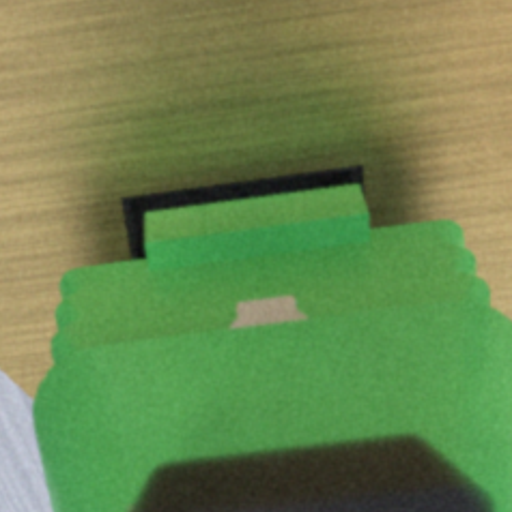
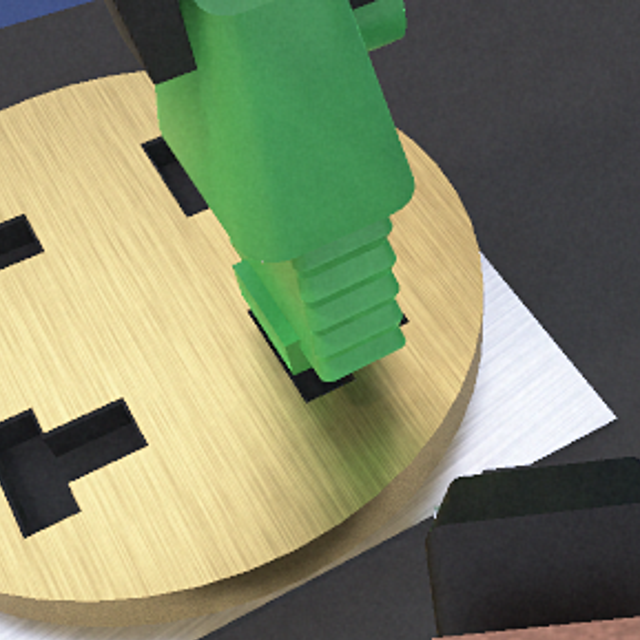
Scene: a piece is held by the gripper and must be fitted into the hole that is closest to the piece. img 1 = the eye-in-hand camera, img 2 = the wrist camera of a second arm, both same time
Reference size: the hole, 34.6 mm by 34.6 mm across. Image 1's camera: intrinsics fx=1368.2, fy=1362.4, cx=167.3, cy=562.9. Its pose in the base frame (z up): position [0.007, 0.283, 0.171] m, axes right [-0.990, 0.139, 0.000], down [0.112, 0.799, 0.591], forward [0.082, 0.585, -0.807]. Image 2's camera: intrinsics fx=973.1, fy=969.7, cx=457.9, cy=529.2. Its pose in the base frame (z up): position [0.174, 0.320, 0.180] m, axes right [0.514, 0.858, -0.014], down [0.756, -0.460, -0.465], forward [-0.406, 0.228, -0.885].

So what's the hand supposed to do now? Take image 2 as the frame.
Shift the piece 0.33 cm right. Then slide it straight in.
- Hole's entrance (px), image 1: [253, 292]
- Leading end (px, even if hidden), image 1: [261, 292]
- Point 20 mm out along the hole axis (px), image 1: [260, 350]
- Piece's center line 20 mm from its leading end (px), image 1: [269, 351]
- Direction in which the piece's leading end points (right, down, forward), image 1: [0.00, -0.58, 0.81]
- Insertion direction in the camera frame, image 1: [0.00, -0.59, 0.81]
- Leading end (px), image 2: [320, 312]
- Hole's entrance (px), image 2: [335, 327]
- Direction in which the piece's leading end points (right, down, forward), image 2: [0.03, 0.46, 0.89]
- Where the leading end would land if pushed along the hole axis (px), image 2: [323, 329]
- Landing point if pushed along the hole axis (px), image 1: [259, 273]
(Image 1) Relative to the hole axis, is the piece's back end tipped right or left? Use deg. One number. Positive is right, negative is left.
0.2
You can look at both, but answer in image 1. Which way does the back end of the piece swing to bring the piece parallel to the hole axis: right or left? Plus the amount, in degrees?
0.2 degrees left
